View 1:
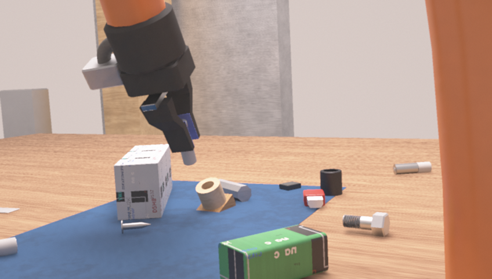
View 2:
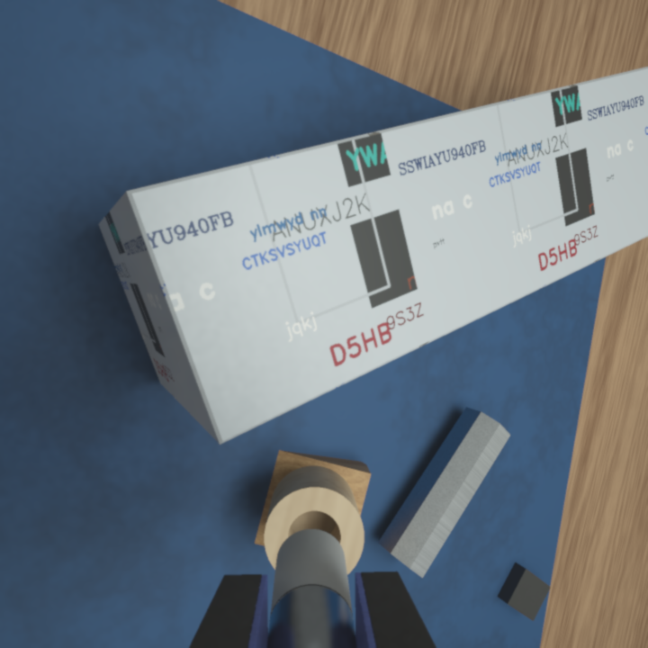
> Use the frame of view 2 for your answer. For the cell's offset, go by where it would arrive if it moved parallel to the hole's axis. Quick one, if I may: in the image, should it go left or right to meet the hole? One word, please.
right

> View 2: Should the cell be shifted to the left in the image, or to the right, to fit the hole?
It should be shifted to the right.

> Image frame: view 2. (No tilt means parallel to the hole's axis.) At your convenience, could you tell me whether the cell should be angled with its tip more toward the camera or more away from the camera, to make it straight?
Away

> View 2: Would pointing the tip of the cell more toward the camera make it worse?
Yes

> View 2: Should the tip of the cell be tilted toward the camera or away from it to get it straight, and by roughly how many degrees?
Away from the camera, 8°

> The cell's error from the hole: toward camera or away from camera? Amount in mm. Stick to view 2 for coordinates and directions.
Toward camera, 8.5 mm.

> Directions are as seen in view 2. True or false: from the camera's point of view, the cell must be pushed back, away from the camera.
True

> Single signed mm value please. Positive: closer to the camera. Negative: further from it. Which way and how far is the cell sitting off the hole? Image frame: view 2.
8.5
